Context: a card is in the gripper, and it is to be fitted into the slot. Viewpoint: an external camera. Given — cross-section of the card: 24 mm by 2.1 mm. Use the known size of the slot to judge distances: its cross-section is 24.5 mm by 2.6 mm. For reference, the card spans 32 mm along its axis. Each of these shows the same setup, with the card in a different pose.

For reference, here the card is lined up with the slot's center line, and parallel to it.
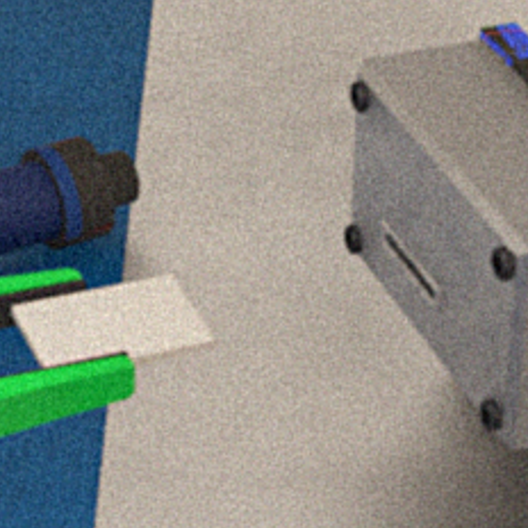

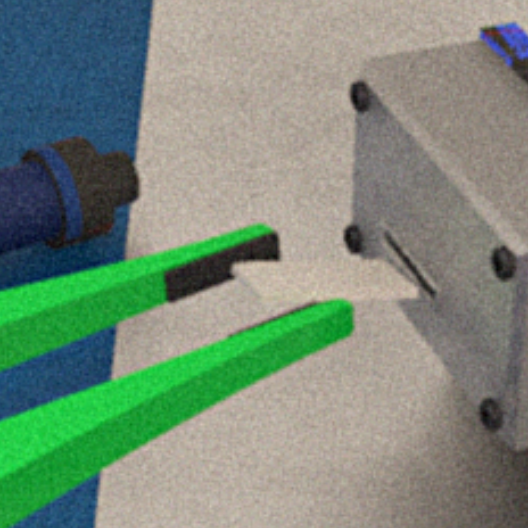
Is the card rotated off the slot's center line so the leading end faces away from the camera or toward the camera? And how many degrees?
toward, 4°
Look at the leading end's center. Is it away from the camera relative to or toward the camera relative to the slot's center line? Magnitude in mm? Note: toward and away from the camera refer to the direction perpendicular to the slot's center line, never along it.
away, 1.3 mm
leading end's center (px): (400, 278)
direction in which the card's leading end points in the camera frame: [0.93, -0.01, 0.37]
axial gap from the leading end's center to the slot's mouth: 1.6 mm

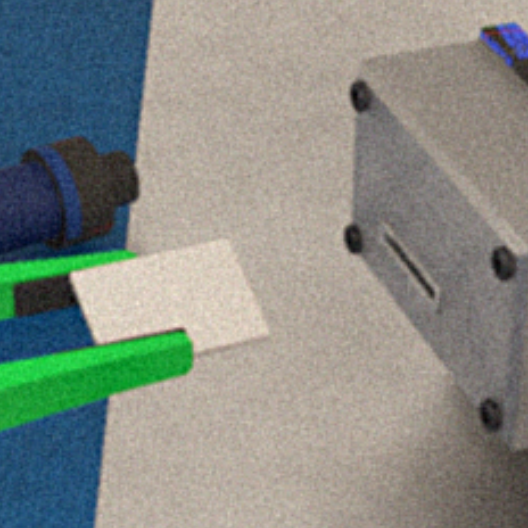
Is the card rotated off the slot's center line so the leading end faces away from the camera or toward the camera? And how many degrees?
toward, 1°
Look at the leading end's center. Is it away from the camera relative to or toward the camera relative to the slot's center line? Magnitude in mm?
toward, 1.2 mm
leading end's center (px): (249, 288)
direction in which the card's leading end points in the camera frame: [0.88, -0.20, 0.42]
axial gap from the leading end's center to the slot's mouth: 33.9 mm

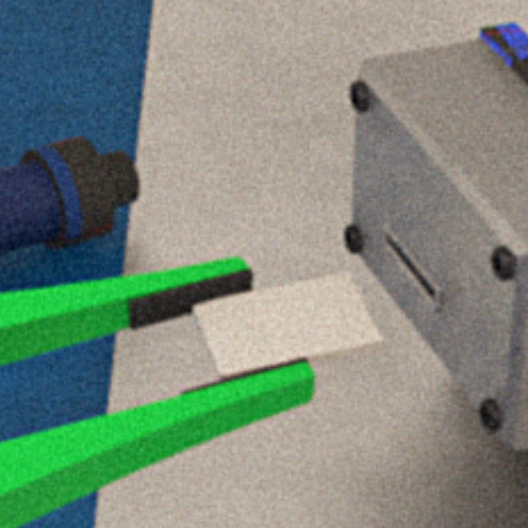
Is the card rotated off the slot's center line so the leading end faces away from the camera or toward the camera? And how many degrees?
toward, 9°
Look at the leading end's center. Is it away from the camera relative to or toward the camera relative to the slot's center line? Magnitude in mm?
toward, 7.1 mm
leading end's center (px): (366, 309)
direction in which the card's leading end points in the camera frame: [0.94, -0.19, 0.29]
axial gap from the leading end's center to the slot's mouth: 13.2 mm

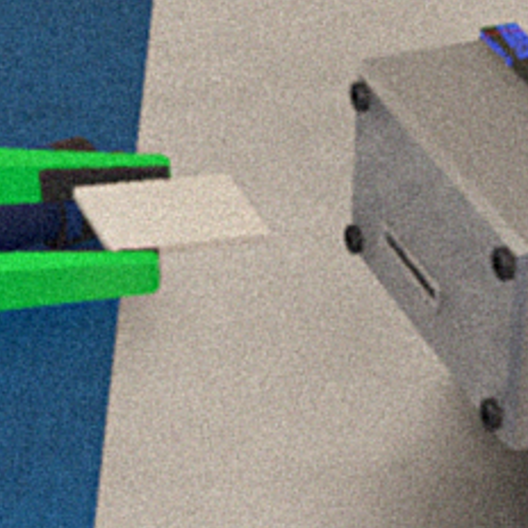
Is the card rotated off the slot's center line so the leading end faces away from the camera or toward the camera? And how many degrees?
away, 3°
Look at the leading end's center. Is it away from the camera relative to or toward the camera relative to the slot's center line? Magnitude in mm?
away, 6.4 mm
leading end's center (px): (248, 207)
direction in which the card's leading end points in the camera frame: [0.87, -0.09, 0.49]
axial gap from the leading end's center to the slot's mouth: 28.2 mm

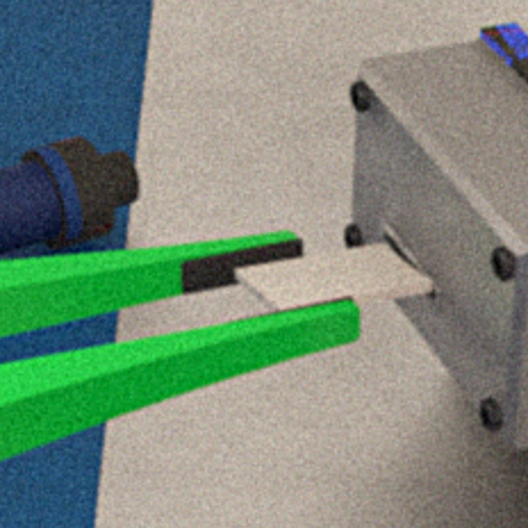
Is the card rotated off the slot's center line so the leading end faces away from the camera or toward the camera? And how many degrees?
away, 2°
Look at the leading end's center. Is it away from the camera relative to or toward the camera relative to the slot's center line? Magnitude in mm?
toward, 0.2 mm
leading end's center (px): (406, 266)
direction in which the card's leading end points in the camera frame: [0.87, -0.15, 0.46]
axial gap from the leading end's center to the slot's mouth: 0.4 mm

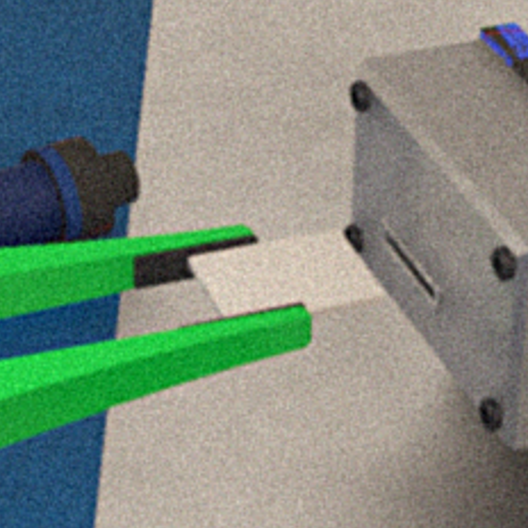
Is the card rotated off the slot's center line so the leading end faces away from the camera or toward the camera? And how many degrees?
0°
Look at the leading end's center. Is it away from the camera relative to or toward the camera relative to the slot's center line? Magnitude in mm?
away, 0.8 mm
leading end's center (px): (361, 265)
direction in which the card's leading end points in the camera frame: [0.88, -0.18, 0.43]
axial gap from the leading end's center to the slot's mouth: 9.4 mm

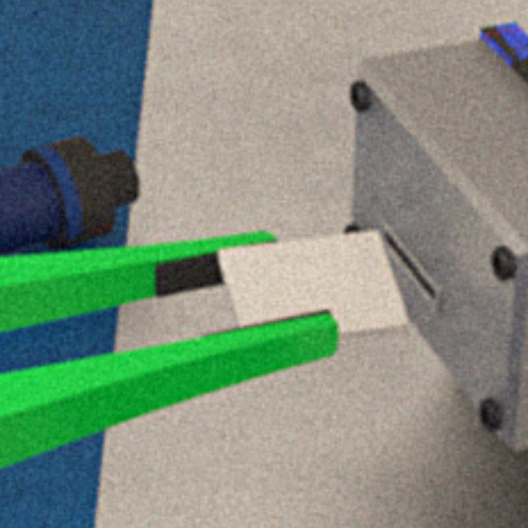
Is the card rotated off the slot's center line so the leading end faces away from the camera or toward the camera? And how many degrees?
toward, 6°
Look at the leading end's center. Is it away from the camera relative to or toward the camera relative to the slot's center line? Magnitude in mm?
toward, 14.5 mm
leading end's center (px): (393, 279)
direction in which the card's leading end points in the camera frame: [0.94, -0.11, 0.33]
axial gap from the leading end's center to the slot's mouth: 9.3 mm
